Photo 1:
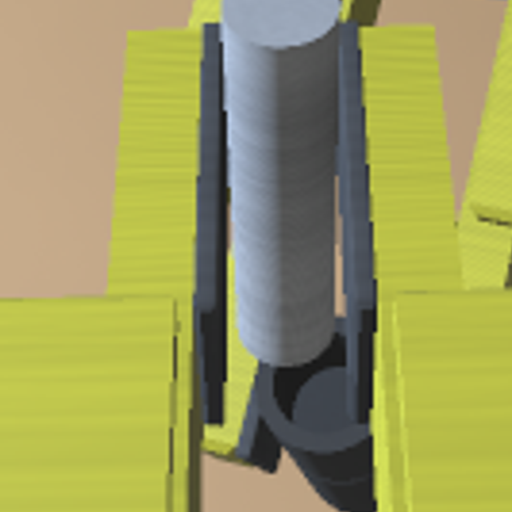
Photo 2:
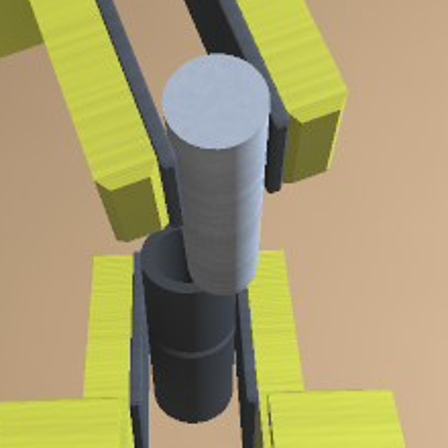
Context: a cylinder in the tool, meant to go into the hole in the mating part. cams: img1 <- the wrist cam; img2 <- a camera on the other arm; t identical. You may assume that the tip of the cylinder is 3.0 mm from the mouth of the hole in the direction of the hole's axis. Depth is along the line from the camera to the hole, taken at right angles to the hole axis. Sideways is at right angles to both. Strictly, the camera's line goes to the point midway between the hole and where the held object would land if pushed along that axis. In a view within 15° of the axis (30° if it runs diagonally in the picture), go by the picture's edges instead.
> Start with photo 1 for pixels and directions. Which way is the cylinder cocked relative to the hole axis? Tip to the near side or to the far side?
near side

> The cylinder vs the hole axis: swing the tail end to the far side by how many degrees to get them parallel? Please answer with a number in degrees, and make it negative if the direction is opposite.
-14

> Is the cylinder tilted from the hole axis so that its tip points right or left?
left

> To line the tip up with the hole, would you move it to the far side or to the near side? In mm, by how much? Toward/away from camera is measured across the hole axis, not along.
6 mm to the near side
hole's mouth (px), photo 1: (323, 382)
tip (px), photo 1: (286, 325)
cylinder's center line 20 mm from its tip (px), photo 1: (283, 201)
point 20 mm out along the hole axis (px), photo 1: (295, 328)
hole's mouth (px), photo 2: (188, 254)
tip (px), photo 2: (222, 262)
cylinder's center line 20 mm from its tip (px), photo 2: (220, 207)
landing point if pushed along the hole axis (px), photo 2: (222, 275)
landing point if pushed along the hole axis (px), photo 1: (290, 333)

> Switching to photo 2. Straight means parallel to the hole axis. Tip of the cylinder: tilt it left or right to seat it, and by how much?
Left by 2°

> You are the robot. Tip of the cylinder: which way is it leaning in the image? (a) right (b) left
a
